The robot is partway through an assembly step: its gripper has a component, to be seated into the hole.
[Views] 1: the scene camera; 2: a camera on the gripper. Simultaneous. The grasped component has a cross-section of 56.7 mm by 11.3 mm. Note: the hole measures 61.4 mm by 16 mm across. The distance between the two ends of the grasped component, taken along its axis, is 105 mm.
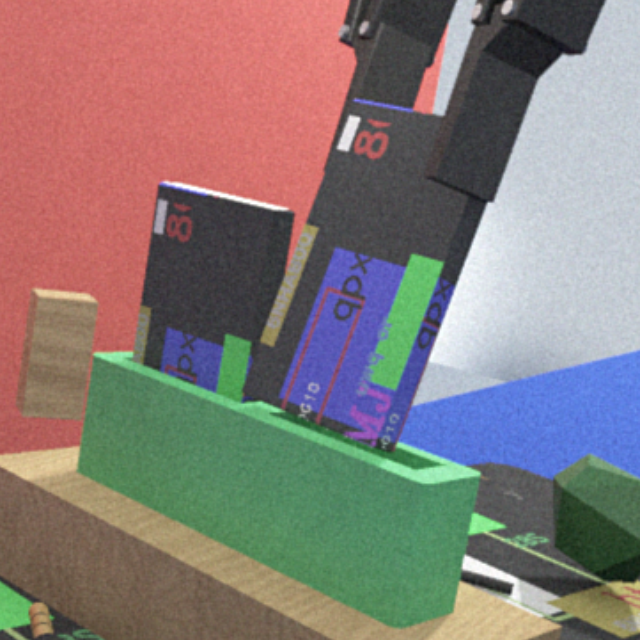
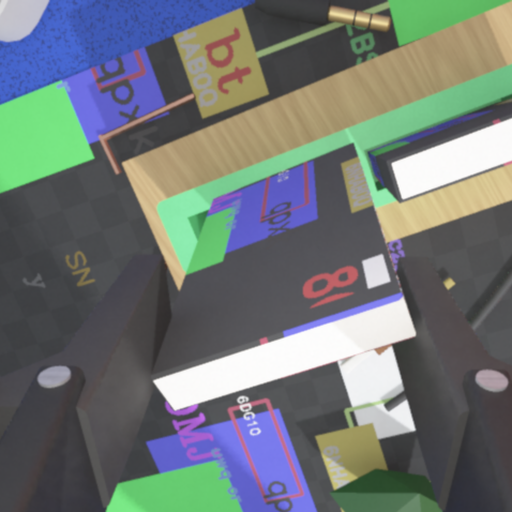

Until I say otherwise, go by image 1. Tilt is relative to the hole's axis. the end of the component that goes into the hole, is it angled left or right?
left
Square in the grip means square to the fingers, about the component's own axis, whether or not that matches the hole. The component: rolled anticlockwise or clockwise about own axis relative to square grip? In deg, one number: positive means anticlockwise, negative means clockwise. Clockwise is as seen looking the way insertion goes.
23
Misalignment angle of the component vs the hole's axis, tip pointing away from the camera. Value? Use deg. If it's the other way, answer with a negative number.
-12
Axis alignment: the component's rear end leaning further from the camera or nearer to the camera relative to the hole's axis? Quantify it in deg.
12 deg further
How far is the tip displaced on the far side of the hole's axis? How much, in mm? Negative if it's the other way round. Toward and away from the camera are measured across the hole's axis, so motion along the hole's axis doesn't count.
2
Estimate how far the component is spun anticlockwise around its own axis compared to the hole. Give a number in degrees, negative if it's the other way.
1
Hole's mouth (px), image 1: (353, 438)
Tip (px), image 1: (314, 422)
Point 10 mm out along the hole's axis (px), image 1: (358, 407)
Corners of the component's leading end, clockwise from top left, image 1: (242, 394), (260, 400), (390, 453), (374, 448)
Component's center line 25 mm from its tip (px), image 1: (342, 349)
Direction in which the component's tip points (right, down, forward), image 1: [-0.36, 0.93, -0.04]
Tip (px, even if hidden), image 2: (287, 184)
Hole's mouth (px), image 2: (266, 210)
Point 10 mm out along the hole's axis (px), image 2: (262, 213)
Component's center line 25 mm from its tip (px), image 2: (285, 210)
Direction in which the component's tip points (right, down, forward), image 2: [0.01, -0.55, 0.83]
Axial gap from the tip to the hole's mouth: 2 mm
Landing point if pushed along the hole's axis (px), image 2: (287, 183)
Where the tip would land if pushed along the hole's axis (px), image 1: (313, 429)
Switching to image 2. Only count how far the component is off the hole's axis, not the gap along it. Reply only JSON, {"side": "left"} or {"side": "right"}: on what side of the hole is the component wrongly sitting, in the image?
{"side": "right"}
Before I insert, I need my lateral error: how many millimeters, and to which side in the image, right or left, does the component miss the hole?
9 mm, right
